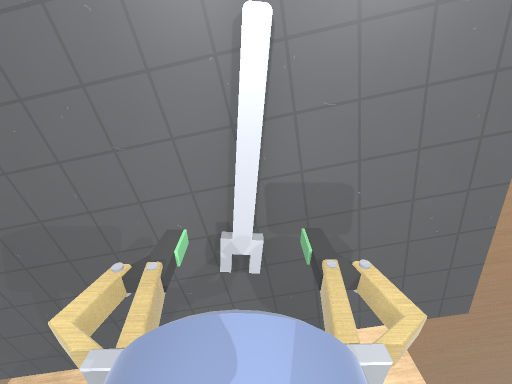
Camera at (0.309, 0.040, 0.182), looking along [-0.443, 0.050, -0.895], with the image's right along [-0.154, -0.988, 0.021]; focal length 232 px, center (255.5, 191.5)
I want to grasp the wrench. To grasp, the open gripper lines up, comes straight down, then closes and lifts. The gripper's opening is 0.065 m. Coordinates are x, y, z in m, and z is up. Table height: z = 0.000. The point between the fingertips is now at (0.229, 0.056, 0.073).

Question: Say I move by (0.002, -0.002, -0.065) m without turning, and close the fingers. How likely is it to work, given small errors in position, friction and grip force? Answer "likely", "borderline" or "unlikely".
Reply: borderline
